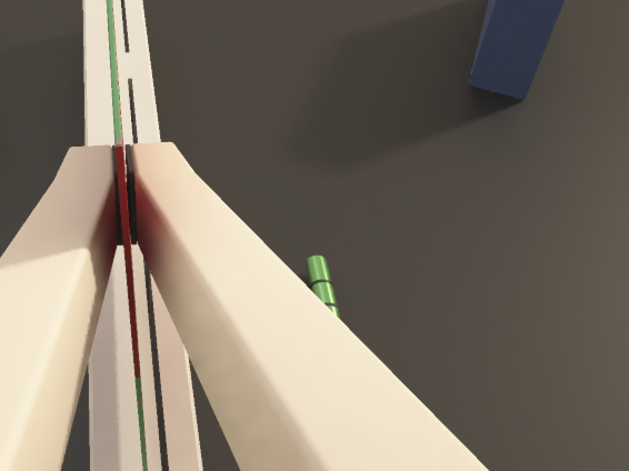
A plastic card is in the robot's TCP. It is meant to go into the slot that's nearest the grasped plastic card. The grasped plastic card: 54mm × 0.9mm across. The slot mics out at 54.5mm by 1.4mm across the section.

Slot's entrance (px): [155, 362]
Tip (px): [136, 340]
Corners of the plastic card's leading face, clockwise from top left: [127, 244], [131, 243], [147, 464], [142, 465]
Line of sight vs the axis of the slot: 29°
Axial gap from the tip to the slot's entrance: 3.0 mm
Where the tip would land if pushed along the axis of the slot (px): [136, 348]
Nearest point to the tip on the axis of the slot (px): [155, 354]

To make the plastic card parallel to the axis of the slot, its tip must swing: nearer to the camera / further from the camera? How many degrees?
0°

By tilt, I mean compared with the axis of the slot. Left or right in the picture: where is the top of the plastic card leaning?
Left

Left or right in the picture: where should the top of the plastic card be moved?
Right

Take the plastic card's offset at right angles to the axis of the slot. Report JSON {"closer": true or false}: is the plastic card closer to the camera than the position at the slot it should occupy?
{"closer": false}

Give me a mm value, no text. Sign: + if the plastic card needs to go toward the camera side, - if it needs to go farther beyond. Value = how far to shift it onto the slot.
3.3
